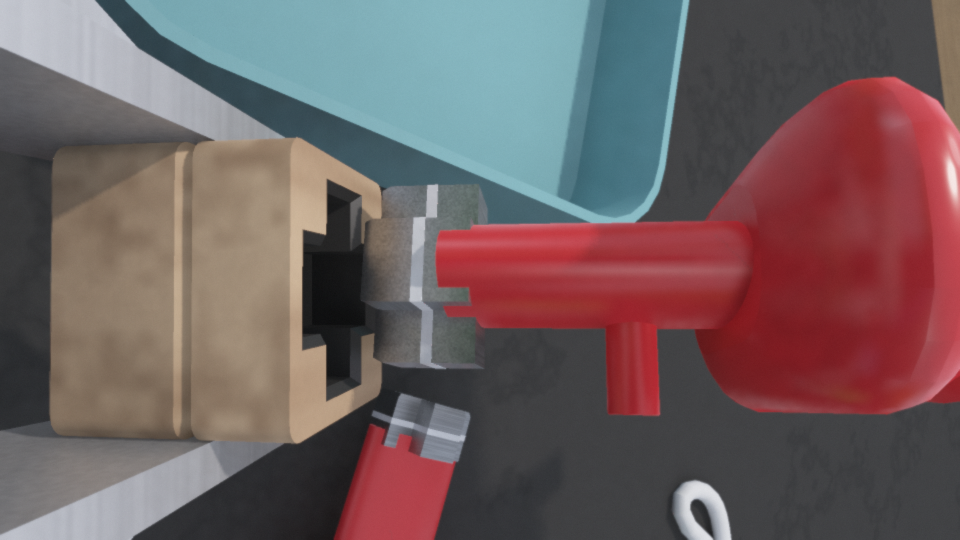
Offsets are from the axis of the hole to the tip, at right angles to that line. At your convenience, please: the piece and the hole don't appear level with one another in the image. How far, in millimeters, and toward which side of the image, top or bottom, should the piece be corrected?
Toward the bottom, 1.1 mm
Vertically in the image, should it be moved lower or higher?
Lower
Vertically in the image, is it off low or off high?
High
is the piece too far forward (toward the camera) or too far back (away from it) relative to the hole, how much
too far back, 5.9 mm
